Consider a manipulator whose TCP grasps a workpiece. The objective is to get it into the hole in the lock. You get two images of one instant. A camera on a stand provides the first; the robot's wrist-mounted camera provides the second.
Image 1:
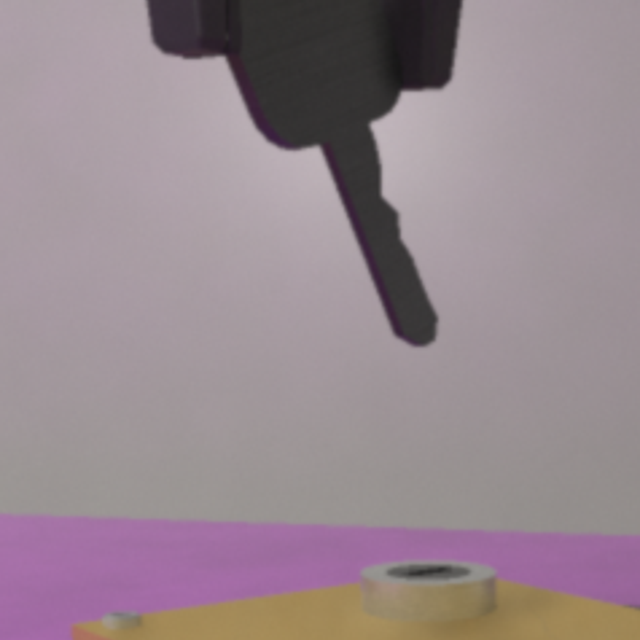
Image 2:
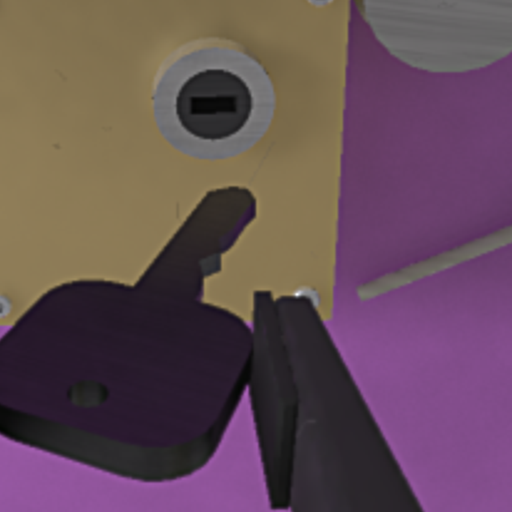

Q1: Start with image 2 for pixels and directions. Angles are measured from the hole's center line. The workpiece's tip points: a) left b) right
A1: b
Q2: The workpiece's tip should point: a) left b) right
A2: a
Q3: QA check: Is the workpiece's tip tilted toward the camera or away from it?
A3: The tip is tilted 9° away from the camera.
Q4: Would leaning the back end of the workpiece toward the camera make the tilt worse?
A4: Yes
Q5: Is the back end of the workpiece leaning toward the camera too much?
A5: Yes
